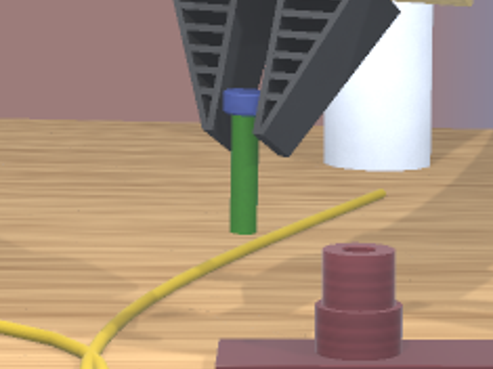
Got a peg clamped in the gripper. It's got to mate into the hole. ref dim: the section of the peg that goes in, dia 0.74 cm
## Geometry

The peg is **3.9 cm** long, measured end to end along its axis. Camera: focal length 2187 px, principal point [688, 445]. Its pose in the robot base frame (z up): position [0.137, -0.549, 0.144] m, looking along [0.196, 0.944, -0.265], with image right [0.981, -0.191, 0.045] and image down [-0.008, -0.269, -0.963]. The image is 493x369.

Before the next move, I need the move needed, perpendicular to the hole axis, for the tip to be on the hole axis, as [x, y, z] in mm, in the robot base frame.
[30.7, -22.8, 0.0]

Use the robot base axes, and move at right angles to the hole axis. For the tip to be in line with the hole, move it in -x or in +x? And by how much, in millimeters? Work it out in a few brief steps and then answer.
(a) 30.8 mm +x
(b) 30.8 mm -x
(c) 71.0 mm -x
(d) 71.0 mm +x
Move right ≈ 31.2 mm, along [1.00, -0.02, 0.00]
Move away from the camera ≈ -22.1 mm, along [0.02, 1.00, 0.00]
x: 31.2 × 1.0 + -22.1 × 0.02 = 30.8 mm
Answer: a

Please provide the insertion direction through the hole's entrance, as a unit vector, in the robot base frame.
[0.00, 0.00, -1.00]

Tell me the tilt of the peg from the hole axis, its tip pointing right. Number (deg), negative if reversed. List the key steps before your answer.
Tip at [243, 232]
30 mm back along its center line: [245, 124]
If it were straight, that would be at [242, 123]
The difference has a component of 3.7 px right
At about 3.73 px/mm, that's 3.7 / 3.73 = 1.0 mm
Its back end leans asin(1.0 / 30) = 2° that way, so its tip points left
Answer: -2

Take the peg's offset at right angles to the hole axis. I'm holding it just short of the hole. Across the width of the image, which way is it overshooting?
To the left.

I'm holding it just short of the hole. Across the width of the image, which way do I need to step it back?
To the right.
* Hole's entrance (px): [359, 249]
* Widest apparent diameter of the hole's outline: 33 px
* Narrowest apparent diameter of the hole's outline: 6 px
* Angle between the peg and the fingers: 28 degrees
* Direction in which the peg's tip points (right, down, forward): [-0.08, 0.96, 0.28]
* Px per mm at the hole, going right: 3.7

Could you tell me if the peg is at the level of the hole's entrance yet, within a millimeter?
Yes
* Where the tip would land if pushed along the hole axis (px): [243, 233]
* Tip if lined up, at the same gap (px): [359, 248]
